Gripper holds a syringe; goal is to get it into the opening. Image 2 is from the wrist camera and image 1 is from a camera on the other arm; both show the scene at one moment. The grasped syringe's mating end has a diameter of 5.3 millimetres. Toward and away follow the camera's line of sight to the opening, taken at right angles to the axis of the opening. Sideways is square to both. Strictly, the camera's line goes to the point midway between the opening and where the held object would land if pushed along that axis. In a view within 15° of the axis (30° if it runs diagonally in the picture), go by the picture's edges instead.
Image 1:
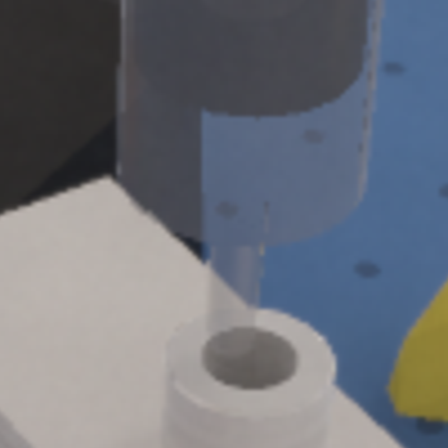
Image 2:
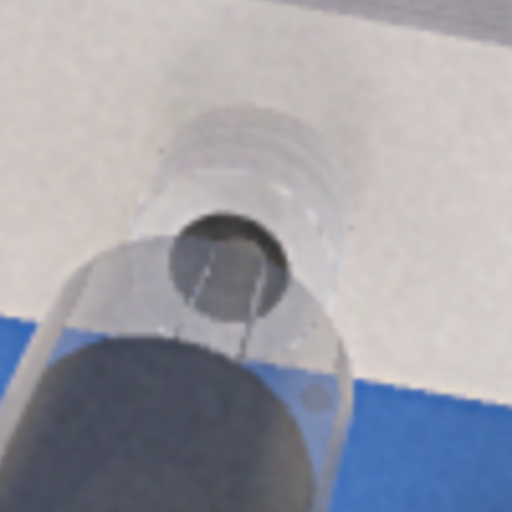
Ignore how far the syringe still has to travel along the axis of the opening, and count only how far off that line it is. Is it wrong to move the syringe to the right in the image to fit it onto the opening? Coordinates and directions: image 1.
No
